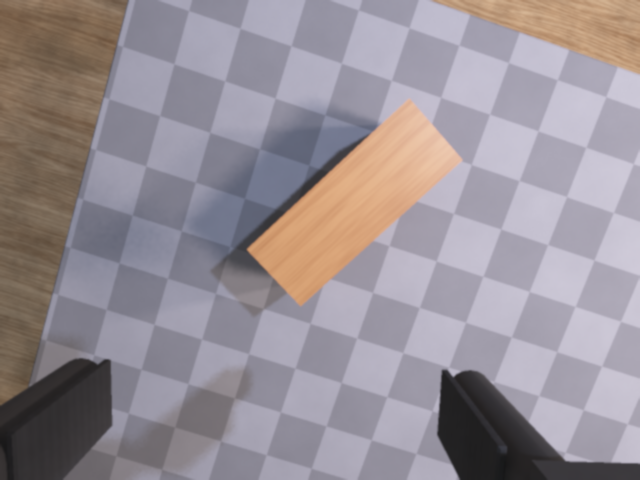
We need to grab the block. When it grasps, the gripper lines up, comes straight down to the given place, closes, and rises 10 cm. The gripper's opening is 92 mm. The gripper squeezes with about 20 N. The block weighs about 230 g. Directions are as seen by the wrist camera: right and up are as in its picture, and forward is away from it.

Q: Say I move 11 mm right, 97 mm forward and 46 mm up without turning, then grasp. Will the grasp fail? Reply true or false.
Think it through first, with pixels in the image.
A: Open fingertips: (232, 234) and (402, 240)
Their height above the table: 76 mm
Way in: clear.
Between the pads: nothing. They close 7 mm short of it.
Answer: true
